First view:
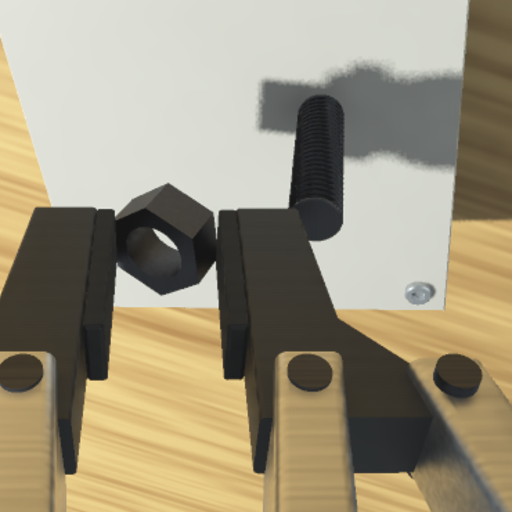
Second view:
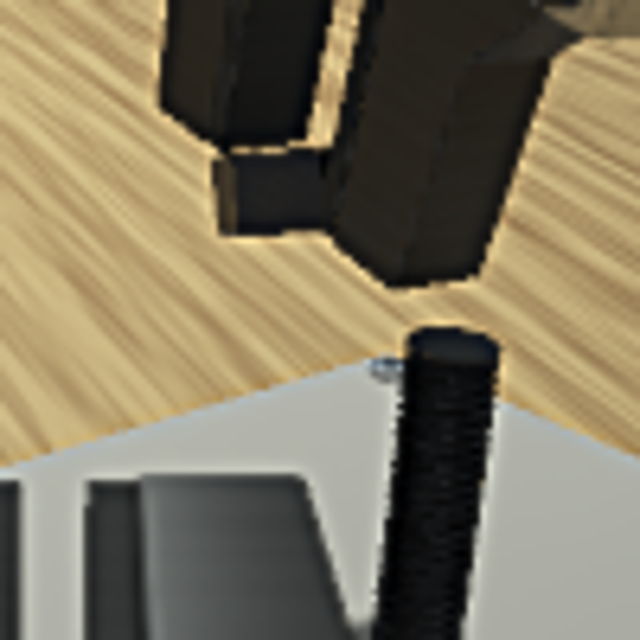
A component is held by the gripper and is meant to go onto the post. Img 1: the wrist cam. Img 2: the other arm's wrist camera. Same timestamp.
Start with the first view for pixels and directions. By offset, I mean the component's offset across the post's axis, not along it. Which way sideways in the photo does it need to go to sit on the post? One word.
right
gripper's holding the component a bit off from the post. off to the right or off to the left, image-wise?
to the left
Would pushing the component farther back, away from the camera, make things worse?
Yes
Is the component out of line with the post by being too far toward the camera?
No
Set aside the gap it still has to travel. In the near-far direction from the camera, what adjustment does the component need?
Move it nearer the camera.
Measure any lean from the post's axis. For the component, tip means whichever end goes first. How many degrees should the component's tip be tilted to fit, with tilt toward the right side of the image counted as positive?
-17°
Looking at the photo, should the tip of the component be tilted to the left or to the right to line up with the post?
To the left.
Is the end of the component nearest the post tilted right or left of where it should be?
right
